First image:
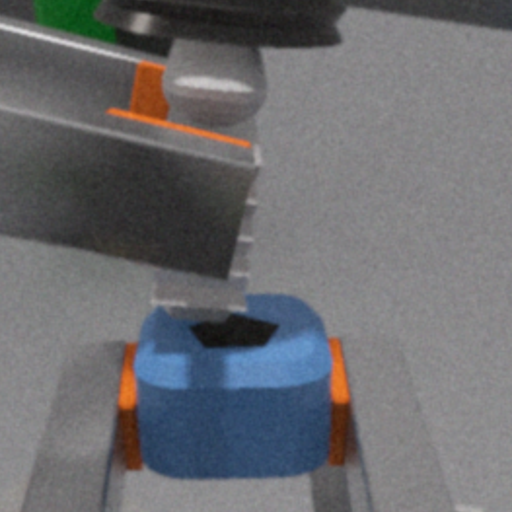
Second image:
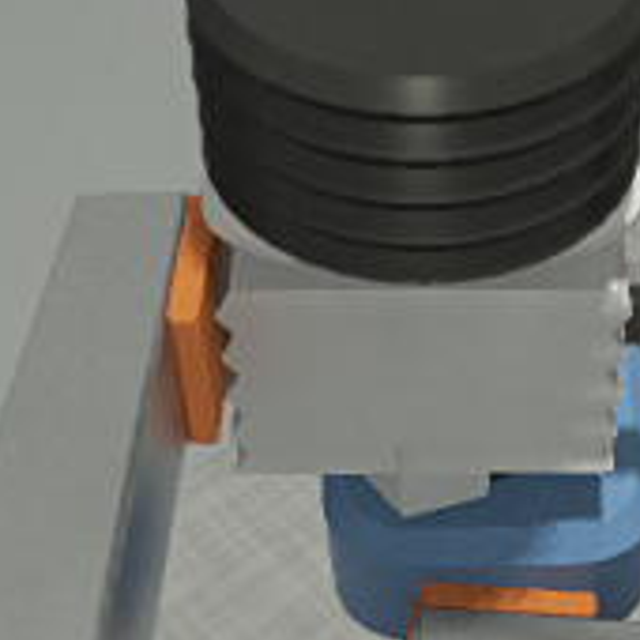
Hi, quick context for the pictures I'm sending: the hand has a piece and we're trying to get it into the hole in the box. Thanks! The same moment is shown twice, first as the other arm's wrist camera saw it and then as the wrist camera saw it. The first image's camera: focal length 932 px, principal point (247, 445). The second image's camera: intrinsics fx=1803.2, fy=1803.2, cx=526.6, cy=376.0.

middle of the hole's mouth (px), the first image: (234, 331)
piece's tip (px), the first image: (198, 306)
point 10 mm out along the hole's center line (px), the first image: (232, 261)
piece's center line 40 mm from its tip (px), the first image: (220, 4)
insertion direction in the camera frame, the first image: [0.01, 0.87, 0.49]
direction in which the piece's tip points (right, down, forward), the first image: [-0.10, 0.86, 0.51]
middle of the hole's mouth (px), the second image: (513, 418)
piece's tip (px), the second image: (426, 463)
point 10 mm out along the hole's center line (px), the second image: (514, 351)
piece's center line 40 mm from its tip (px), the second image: (422, 104)
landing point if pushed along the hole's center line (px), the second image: (426, 468)
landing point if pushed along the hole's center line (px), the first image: (198, 311)
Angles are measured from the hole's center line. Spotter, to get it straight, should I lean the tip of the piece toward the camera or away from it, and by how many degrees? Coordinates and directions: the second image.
Away from the camera, 6°
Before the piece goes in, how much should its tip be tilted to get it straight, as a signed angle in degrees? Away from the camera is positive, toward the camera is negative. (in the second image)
+6°
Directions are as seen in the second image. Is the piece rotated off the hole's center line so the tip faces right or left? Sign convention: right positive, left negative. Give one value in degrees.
-1
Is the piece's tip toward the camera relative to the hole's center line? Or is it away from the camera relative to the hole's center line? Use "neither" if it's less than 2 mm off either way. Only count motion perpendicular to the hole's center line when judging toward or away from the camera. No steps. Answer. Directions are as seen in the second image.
toward
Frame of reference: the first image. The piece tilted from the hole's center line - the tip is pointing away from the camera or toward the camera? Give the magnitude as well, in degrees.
away, 1 degree
